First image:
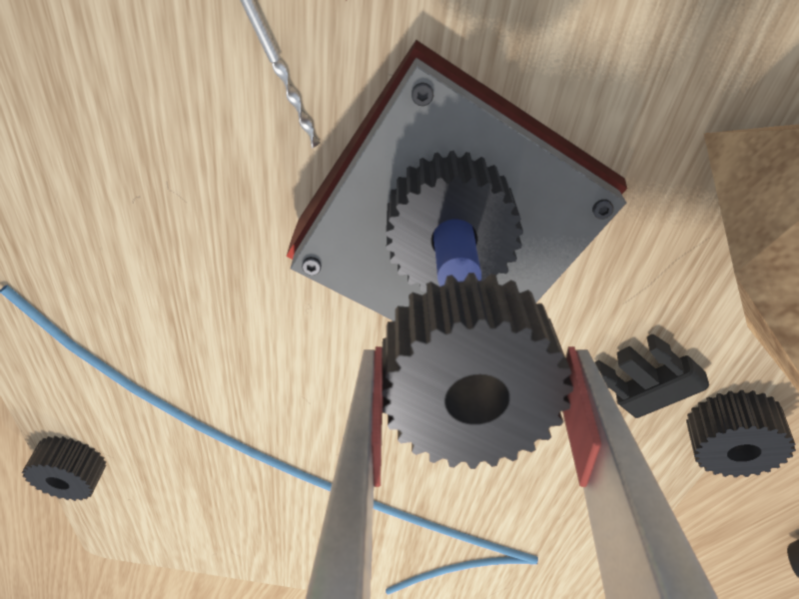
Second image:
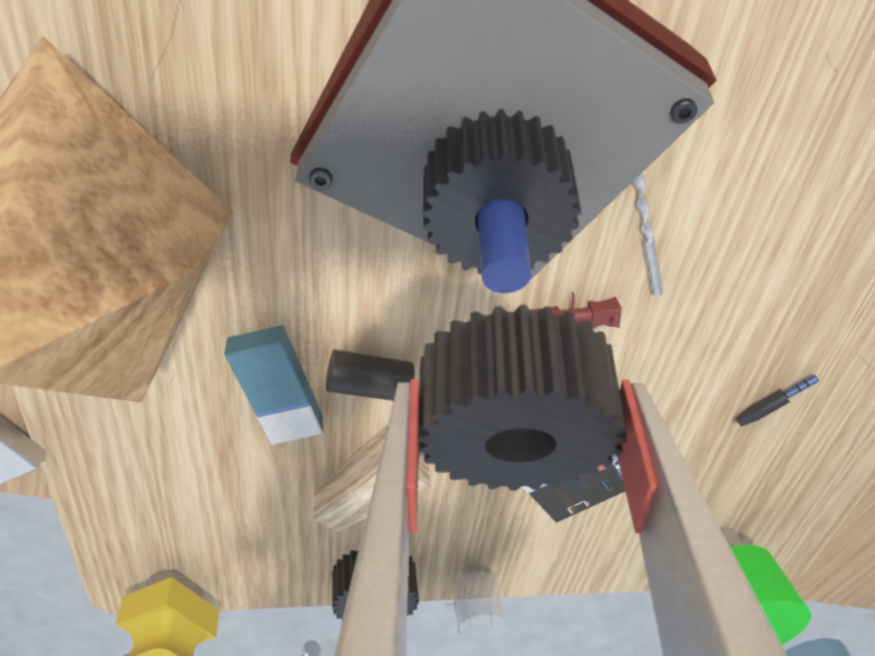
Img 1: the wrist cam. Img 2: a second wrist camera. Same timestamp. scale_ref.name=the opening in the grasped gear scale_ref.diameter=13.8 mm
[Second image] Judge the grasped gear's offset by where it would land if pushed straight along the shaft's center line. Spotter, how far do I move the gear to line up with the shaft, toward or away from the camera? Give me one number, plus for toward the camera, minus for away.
-1.9 mm
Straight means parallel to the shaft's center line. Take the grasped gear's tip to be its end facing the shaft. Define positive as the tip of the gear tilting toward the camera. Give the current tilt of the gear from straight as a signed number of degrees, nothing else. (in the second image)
3
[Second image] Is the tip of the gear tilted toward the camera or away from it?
toward
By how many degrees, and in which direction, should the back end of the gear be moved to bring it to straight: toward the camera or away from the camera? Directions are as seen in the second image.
3°, toward the camera
